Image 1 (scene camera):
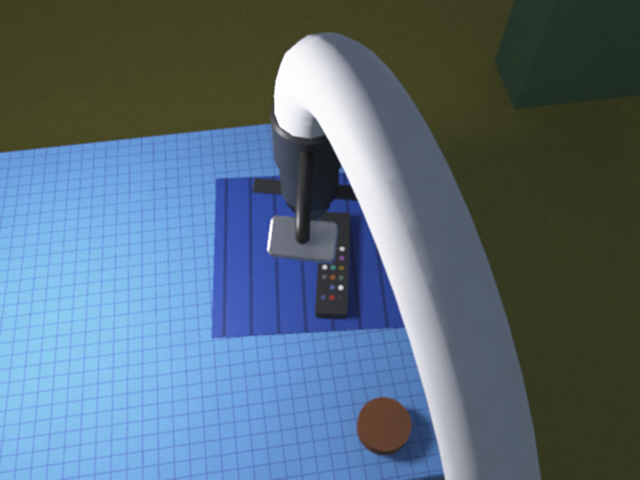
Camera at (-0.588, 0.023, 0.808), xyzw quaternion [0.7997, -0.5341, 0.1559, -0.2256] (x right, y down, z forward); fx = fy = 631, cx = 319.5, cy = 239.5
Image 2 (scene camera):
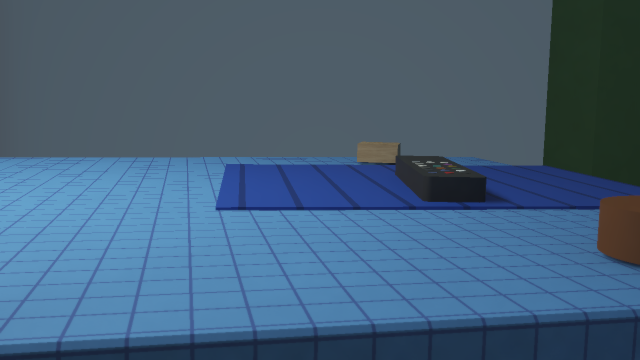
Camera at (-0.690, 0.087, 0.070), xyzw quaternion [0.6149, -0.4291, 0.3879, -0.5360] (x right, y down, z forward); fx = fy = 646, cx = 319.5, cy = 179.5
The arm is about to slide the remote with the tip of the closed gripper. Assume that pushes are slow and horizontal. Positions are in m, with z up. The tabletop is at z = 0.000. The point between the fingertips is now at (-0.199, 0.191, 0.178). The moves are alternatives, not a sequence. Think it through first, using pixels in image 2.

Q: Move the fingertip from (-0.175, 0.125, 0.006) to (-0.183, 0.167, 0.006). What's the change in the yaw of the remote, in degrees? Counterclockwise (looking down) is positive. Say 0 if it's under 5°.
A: Center of mass: (434, 175)
Path: (491, 185) to (435, 183)
Looking along the push, its line passes 0.028 m left of the center of mass.
Pushing on the left turns it clockwise.
Answer: -21

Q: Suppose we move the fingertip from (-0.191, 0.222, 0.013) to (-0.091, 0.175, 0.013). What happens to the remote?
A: Center of mass: (434, 175)
Path: (366, 172) to (443, 163)
Looking along the push, its line passes 0.030 m left of the center of mass.
Pushing on the left turns it clockwise.
Answer: It slides, and turns clockwise by about 25° (seen from above).

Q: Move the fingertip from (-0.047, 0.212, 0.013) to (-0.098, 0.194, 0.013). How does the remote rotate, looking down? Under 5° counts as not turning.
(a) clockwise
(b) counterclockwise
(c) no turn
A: Center of mass: (434, 175)
Path: (413, 158) to (422, 163)
The line of the push goes through the center of mass.
That leaves almost no lever to turn it.
Answer: c

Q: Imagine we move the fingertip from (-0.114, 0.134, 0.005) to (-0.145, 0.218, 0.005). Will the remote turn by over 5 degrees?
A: Center of mass: (434, 175)
Path: (486, 177) to (383, 175)
Looking along the push, its line passes 0.026 m right of the center of mass.
Pushing on the right turns it counterclockwise.
Answer: Yes

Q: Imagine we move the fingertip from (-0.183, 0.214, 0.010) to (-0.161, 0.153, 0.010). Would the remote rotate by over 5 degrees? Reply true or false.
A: Center of mass: (434, 175)
Path: (378, 175) to (458, 176)
Looking along the push, its line passes 0.011 m right of the center of mass.
Pushing on the right turns it counterclockwise.
Answer: true

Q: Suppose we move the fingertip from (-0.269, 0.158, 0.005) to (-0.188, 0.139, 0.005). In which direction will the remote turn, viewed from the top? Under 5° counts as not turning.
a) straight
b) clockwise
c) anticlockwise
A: Center of mass: (434, 175)
Path: (428, 201) to (471, 187)
Looking along the push, its line passes 0.040 m right of the center of mass.
Pushing on the right turns it counterclockwise.
Answer: c

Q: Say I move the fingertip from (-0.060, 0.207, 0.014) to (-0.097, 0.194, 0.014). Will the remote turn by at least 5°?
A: Center of mass: (434, 175)
Path: (415, 158) to (421, 162)
The line of the push goes through the center of mass.
That leaves almost no lever to turn it.
Answer: No.
